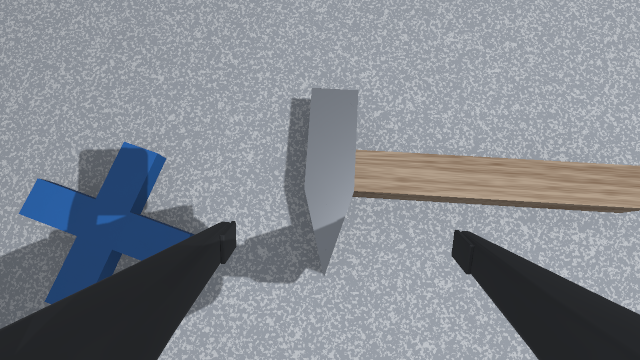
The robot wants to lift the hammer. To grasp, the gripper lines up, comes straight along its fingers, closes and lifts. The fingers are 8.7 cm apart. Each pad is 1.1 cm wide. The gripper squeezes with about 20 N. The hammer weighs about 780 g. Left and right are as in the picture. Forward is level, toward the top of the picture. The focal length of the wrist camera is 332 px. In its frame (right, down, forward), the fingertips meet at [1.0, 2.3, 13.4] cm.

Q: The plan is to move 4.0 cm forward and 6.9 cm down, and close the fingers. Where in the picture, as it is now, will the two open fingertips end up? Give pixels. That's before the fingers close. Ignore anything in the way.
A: [268, 176] and [406, 180]

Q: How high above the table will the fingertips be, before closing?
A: 2.8 cm

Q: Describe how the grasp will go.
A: It's held firmly, and lifts cleanly.
